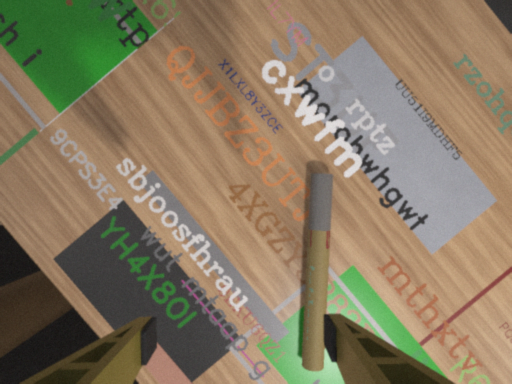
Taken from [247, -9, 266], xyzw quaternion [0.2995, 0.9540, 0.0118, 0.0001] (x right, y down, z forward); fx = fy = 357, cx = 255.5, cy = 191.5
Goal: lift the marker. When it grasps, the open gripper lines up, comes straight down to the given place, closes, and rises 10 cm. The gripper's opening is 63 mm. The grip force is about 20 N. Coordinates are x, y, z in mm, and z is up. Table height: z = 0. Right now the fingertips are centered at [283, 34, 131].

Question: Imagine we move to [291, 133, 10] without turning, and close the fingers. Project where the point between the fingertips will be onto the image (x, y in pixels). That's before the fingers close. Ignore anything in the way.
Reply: [315, 379]

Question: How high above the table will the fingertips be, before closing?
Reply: 10 mm

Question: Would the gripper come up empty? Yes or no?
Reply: Yes
